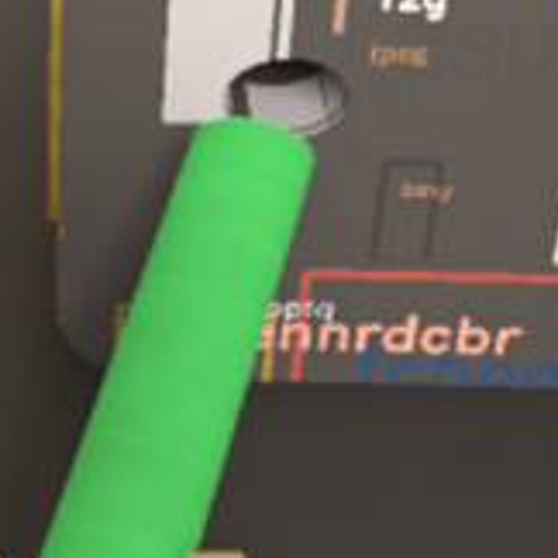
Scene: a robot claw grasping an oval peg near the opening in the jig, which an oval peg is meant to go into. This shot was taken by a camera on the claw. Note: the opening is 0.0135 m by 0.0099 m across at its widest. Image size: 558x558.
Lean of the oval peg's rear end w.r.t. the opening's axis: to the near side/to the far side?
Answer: Far side
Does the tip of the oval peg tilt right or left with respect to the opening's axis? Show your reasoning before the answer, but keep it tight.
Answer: Tip at x=253, y=147
30 mm back along its center line: x=177, y=378
If it were straight, that would be at x=280, y=310
The difference has a component of 118.1 px left
At about 11.1 px/mm, that's 118.1 / 11.1 = 10.6 mm
Its rear end leans asin(10.6 / 30) = 21° that way, so its tip points right
=> Right
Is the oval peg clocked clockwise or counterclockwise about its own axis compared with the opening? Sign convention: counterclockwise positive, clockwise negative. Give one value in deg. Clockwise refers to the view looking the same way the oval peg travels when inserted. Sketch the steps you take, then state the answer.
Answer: Across its tip, its midline runs from x=195, y=136 to x=313, y=159
Matched to the opening, that would run from x=195, y=136 to x=313, y=159
So it's rolled about 0°
=> 0
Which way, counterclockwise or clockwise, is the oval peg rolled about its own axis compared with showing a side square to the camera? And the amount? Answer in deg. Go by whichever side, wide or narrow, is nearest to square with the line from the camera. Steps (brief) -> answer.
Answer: Across its tip, its midline runs from x=195, y=136 to x=313, y=159
Square to the camera, that would run from x=196, y=129 to x=312, y=165
So it's rolled about 9° counterclockwise
=> Counterclockwise, 9 degrees
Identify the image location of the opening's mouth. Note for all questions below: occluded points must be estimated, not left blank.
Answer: x=285, y=99
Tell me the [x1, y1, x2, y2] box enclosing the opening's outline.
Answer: [222, 58, 349, 139]
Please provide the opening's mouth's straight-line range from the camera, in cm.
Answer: 18.1 cm
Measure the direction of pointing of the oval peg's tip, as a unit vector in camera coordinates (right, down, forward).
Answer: [0.34, -0.76, 0.55]
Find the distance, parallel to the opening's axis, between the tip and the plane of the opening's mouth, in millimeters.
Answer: 8.9 mm
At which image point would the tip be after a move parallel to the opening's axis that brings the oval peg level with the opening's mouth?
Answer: x=247, y=108
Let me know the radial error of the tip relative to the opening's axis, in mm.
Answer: 4.2 mm
